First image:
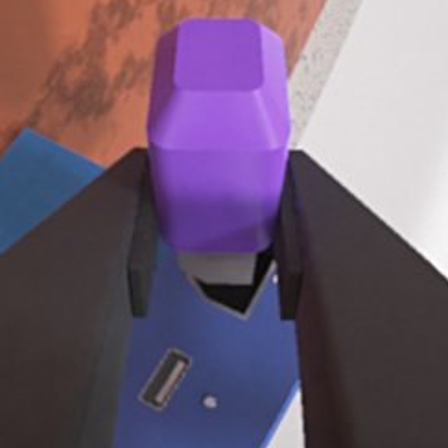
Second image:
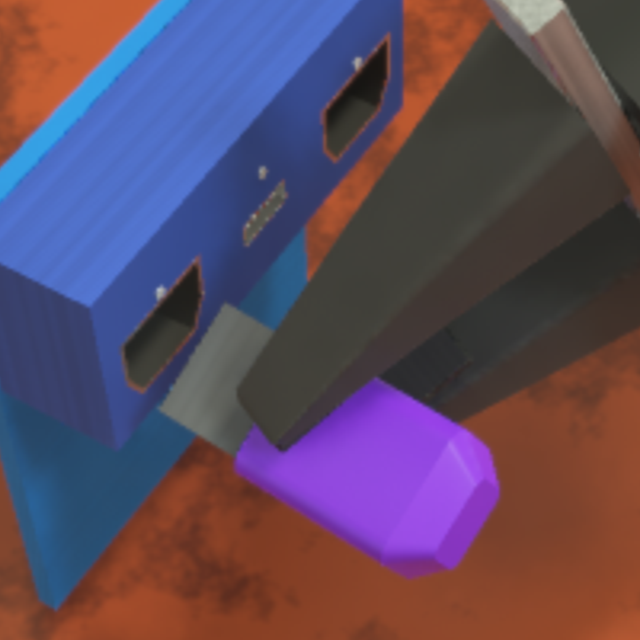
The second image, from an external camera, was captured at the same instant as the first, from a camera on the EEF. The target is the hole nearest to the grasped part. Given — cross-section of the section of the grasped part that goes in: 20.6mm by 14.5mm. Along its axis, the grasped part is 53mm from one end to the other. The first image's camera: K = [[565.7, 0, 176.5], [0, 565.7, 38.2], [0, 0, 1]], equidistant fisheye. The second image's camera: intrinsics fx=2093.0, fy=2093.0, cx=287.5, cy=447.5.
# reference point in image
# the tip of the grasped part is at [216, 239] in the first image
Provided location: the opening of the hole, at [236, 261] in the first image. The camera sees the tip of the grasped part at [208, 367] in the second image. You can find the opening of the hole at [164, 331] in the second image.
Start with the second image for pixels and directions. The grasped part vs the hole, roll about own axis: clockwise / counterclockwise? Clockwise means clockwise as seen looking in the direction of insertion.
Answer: Counterclockwise

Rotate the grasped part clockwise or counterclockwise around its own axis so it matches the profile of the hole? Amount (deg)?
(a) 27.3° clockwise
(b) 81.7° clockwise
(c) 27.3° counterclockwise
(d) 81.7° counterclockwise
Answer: a

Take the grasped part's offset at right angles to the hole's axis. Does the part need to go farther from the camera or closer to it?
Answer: Closer to the camera, by 3.7 mm.

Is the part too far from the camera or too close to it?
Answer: Too far from the camera, by 3.7 mm.

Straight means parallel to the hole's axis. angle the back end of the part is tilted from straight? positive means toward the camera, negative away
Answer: +5.1°

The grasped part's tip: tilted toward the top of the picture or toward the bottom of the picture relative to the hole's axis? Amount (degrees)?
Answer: 4.3° up
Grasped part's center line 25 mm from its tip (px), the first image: [217, 171]
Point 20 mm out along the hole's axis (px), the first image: [231, 223]
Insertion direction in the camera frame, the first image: [0.13, 0.69, 0.71]
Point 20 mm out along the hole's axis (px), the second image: [265, 381]
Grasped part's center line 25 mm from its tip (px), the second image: [325, 438]
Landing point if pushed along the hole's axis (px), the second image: [167, 346]
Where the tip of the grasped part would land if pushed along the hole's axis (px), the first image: [218, 253]

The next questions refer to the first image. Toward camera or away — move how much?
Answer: 2.4 mm toward the camera.
